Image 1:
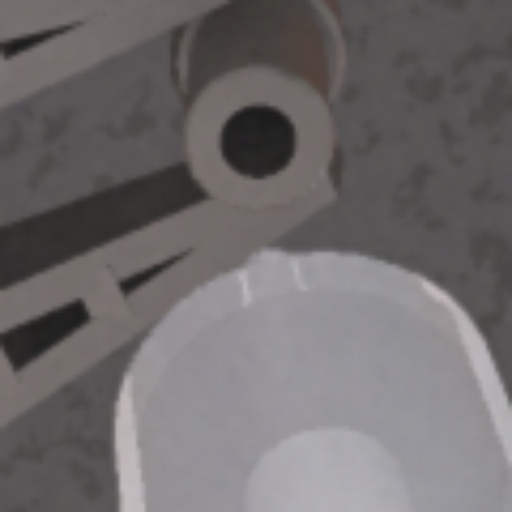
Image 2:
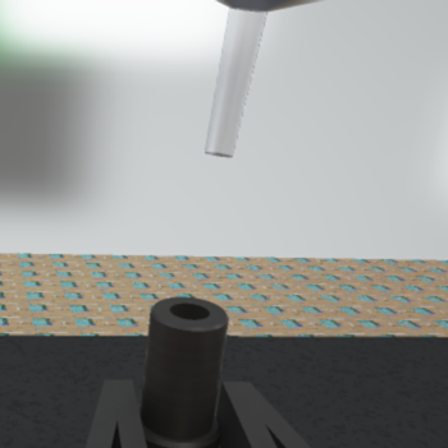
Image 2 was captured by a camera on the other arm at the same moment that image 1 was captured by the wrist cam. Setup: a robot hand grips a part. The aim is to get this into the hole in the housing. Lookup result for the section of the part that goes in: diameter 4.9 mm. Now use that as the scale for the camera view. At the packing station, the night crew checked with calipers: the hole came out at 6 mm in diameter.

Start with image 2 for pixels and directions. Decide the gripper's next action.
Tilt the part's back end 4 deg left and 5 deg to the near side, pivoting on its tip. Shift the part 1.2 mm left and 0.5 mm to the near side. Then push it straight in.
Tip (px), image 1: (270,275)
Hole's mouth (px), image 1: (258,141)
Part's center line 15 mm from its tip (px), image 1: (295,378)
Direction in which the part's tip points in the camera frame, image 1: [-0.02, -0.54, 0.84]
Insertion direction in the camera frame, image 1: [0.08, -0.50, 0.86]
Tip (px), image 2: (218,154)
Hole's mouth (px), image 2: (189,311)
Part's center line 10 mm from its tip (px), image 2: (234,77)
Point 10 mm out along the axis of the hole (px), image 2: (197,248)
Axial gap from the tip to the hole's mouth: 23.6 mm
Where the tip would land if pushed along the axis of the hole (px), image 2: (197,311)
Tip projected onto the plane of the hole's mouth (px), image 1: (267,155)

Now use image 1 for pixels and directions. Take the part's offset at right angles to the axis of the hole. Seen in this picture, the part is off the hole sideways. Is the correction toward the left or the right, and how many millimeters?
Toward the left, 0.7 mm

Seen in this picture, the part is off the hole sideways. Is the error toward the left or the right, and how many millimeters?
Toward the right, 0.7 mm
